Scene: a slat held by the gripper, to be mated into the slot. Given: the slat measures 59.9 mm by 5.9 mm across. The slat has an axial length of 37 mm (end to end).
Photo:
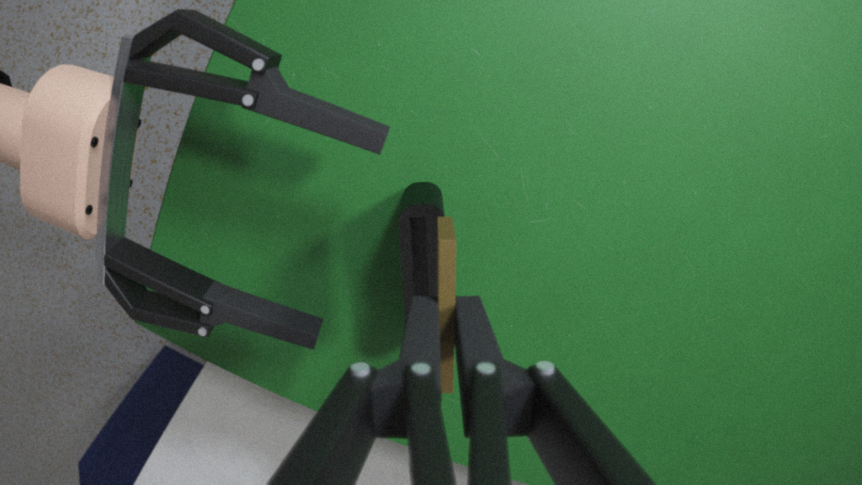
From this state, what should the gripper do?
Swing the slat's rear end 6° away from the camera, pivoting on its leading end. Roll it 2° counterclockwise, as seen from its rear end. Move the slat 10.7 mm left and 10.5 mm away from the camera. Then slide it straight in.
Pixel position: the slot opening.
(420, 276)
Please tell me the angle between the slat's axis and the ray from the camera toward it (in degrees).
21
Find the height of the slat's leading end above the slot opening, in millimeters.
31.6
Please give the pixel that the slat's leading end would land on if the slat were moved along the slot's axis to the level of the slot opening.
(441, 256)
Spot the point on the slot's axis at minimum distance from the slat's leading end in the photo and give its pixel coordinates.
(419, 308)
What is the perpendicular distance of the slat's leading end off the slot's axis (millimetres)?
15.0
